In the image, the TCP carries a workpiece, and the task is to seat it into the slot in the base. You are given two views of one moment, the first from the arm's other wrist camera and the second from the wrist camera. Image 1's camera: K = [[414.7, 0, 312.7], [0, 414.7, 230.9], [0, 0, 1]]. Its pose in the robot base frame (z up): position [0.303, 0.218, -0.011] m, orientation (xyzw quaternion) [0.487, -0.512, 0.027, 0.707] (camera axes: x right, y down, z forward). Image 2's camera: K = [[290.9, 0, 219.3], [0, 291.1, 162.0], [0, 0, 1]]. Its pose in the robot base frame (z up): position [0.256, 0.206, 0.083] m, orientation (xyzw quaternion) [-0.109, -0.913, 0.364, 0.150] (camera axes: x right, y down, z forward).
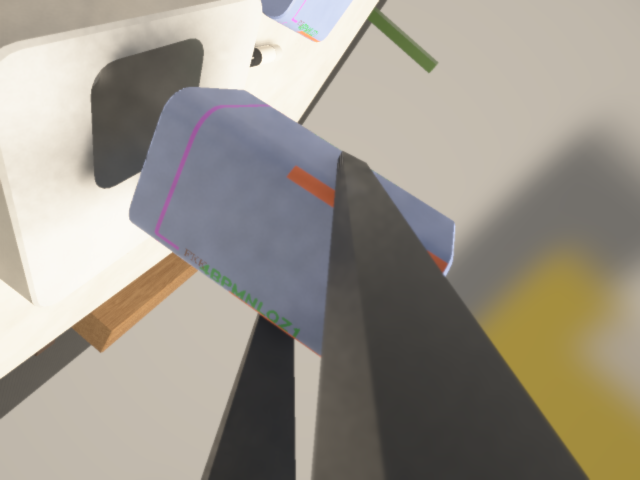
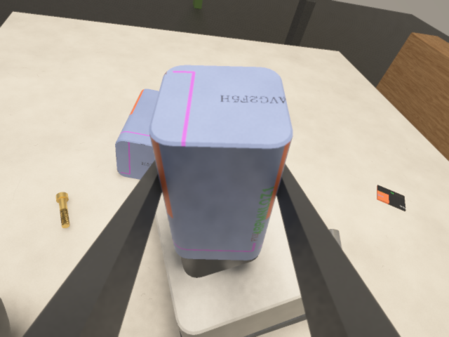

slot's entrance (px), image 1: (151, 115)
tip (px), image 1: (191, 152)
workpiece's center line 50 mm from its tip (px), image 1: (313, 234)
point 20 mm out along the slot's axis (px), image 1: (196, 145)
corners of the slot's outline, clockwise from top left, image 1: (89, 67), (207, 33), (190, 144), (95, 197)
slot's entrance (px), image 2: (214, 233)
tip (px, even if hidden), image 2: (218, 220)
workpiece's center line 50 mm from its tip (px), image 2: (220, 164)
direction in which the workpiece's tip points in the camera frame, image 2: [-0.02, 0.67, 0.74]
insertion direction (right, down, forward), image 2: [-0.02, 0.67, 0.74]
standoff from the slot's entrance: 20.8 mm
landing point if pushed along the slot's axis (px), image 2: (218, 237)
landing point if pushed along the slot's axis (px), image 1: (144, 121)
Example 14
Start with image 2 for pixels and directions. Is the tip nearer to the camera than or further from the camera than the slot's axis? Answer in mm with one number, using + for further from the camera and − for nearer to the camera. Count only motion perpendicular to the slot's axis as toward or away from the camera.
-2.6
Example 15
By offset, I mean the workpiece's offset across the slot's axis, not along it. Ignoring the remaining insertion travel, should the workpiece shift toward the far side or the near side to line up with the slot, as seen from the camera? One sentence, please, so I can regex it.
It should shift toward the far side.
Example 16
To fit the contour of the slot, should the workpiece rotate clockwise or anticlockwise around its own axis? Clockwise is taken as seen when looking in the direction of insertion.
anticlockwise
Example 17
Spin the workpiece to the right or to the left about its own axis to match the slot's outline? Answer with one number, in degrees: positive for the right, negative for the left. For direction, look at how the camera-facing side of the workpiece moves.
19
